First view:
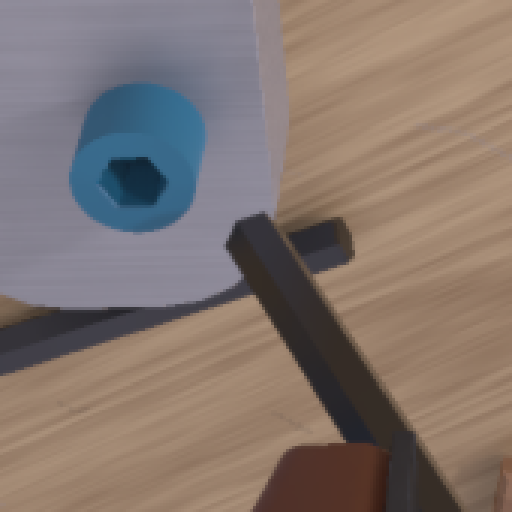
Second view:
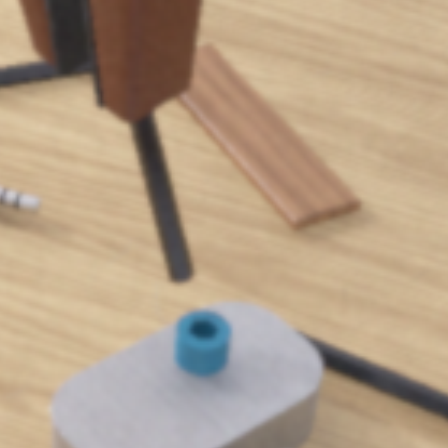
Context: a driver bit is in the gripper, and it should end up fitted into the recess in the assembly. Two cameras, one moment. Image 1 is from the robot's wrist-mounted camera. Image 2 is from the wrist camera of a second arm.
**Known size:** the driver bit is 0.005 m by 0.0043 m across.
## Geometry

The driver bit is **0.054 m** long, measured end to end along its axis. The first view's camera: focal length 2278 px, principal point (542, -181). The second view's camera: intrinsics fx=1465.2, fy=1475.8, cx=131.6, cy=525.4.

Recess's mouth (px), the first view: (132, 183)
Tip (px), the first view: (251, 234)
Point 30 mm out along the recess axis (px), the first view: (68, 441)
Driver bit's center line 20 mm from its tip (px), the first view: (346, 382)
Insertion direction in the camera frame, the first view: [0.00, -0.48, 0.88]
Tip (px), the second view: (183, 279)
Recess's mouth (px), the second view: (203, 329)
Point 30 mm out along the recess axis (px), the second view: (214, 197)
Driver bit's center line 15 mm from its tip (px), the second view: (163, 203)
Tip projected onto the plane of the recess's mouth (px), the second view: (182, 293)
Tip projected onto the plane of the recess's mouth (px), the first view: (255, 208)

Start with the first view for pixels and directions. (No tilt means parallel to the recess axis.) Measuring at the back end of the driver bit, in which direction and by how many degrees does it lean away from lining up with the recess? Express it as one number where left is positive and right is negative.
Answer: -26°

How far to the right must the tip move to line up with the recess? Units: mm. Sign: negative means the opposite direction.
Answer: -10.4

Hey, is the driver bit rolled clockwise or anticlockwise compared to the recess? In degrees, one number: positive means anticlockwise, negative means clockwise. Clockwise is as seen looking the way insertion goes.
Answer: 0

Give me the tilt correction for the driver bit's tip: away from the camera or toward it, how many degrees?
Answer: Toward the camera, 7°

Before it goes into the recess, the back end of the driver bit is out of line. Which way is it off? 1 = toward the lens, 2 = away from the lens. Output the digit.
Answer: 1

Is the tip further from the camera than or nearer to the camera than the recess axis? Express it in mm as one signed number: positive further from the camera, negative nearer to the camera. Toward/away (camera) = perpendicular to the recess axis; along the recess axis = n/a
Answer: +0.3
